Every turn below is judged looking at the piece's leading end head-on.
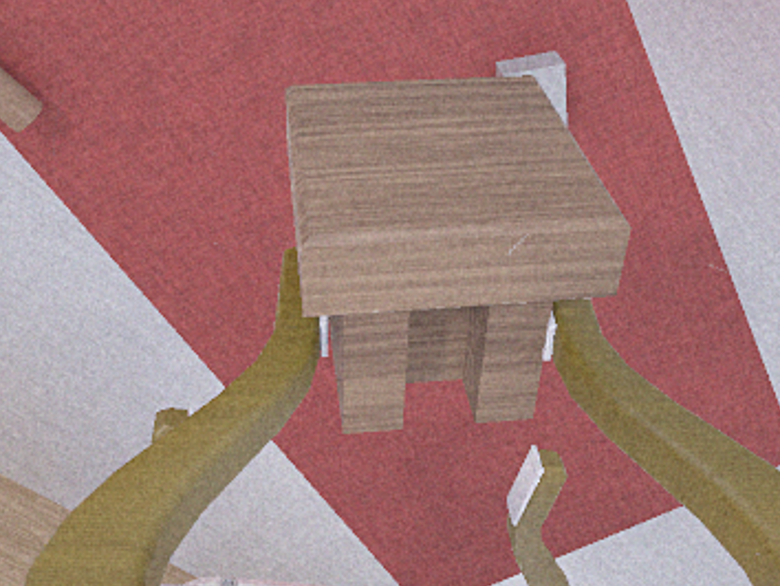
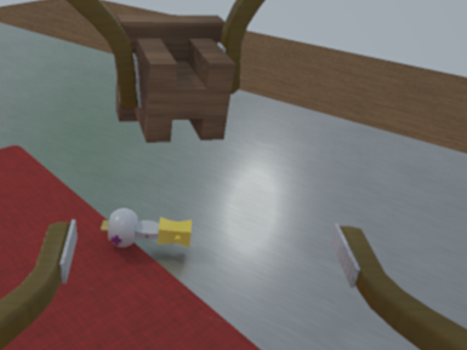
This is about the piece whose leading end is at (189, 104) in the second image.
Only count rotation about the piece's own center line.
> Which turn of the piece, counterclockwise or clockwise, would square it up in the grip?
Counterclockwise
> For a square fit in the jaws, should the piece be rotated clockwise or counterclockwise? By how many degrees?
Counterclockwise, 7 deg
